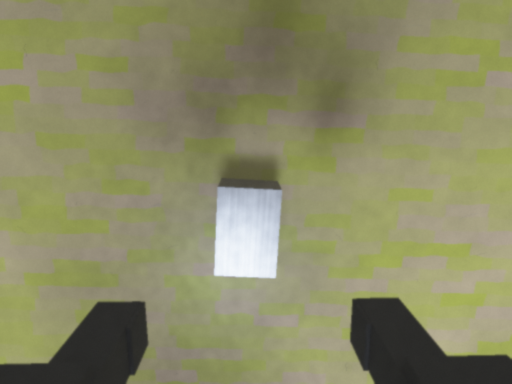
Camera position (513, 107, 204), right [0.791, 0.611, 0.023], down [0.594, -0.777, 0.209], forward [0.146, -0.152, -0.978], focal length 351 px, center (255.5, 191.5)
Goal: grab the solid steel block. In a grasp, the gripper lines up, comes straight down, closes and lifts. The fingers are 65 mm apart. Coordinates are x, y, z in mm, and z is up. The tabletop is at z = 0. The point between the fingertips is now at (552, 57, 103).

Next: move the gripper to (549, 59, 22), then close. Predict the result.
It's held firmly, and lifts cleanly.

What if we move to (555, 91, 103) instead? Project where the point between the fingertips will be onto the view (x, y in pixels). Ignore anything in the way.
(323, 243)

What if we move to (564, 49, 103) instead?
(261, 357)
